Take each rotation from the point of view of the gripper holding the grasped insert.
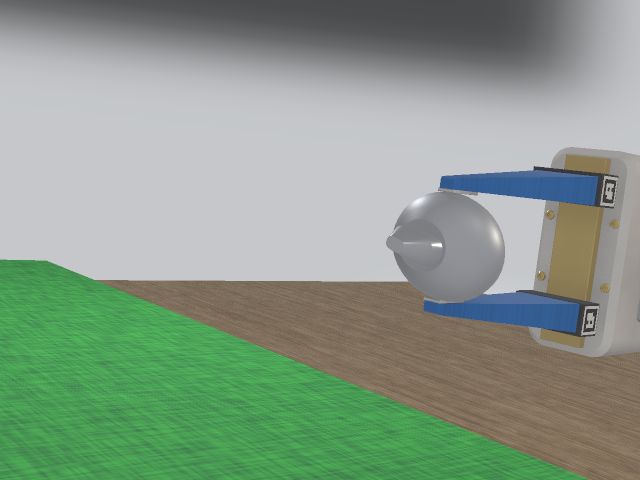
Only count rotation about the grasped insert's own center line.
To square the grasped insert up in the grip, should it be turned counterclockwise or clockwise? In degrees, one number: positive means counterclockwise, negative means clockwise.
-15

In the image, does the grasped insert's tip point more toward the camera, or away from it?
Toward

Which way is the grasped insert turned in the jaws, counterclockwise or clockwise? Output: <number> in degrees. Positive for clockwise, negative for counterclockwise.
-15
